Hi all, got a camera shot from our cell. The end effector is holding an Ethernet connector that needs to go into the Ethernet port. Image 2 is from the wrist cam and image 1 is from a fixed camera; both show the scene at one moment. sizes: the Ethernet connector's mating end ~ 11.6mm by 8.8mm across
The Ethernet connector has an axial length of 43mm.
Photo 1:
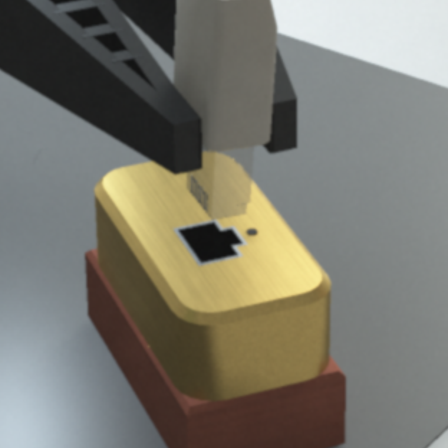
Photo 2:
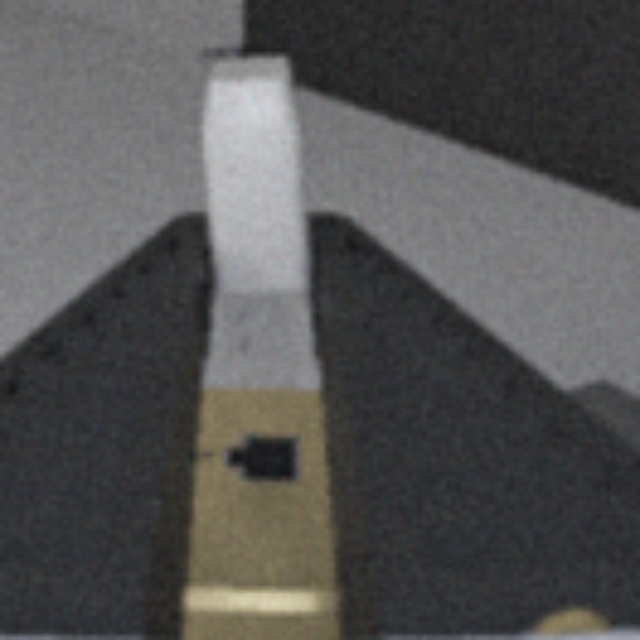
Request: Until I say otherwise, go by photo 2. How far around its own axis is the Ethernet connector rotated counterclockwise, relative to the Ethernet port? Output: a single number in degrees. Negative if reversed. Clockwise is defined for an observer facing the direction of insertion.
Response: 1.6

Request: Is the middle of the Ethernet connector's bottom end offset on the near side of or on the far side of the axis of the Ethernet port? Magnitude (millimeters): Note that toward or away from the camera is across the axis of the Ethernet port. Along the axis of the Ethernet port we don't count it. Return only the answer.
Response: Far side, 4.7 mm

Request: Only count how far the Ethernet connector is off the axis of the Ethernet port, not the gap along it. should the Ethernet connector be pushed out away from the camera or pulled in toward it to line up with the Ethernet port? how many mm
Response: pulled in toward the camera, 4.7 mm

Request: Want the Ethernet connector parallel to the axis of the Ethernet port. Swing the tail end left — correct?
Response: No

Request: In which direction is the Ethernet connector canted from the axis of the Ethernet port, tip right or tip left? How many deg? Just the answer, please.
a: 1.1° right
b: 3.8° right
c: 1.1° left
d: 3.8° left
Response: b
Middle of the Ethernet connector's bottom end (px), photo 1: (216, 201)
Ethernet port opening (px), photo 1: (207, 242)
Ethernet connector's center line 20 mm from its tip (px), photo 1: (221, 100)
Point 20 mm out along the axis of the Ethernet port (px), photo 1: (206, 145)
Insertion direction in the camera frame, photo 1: [0.01, 0.86, 0.52]
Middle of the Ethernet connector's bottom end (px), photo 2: (270, 371)
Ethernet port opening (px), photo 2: (269, 458)
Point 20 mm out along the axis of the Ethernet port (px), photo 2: (269, 327)
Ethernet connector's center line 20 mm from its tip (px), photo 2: (261, 236)
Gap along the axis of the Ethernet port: 11.2 mm
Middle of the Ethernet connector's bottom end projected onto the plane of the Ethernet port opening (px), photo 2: (270, 441)
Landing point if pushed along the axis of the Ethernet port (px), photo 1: (216, 255)
